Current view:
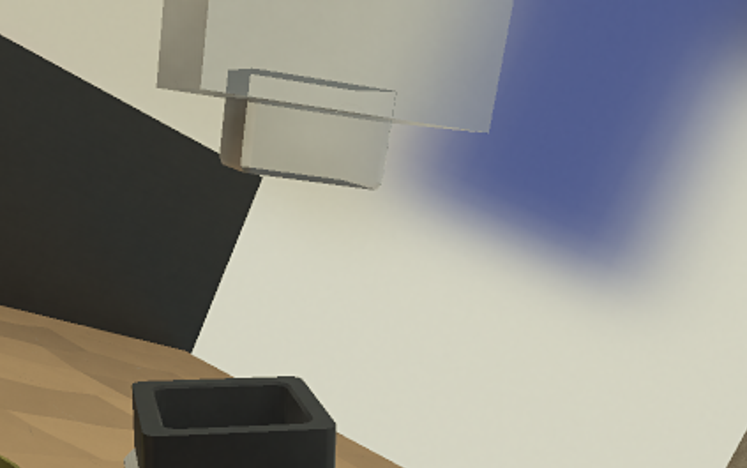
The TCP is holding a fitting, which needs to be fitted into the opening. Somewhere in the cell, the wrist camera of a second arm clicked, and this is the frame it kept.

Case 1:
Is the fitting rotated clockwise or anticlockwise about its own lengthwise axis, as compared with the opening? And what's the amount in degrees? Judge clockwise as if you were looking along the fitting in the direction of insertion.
anticlockwise, 1.8°

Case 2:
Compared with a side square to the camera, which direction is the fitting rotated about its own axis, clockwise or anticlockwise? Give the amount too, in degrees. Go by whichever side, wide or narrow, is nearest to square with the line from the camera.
anticlockwise, 14.0°

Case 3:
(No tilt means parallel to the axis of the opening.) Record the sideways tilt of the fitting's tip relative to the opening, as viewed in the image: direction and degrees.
Left, 6.6°

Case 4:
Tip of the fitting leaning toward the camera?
Yes

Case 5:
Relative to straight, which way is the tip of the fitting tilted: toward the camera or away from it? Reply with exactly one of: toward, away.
toward

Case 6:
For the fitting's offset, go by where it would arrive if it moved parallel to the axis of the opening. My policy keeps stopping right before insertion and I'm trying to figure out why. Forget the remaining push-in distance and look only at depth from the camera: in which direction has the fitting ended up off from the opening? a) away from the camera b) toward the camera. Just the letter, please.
a

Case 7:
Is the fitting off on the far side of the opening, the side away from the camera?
Yes
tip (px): (296, 176)
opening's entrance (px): (229, 403)
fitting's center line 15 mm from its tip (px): (314, 39)
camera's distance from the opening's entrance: 13.4 cm
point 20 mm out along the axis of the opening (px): (228, 240)
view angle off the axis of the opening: 73.0°
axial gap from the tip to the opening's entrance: 27 mm
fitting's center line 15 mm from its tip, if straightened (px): (299, 37)
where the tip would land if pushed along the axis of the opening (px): (292, 396)
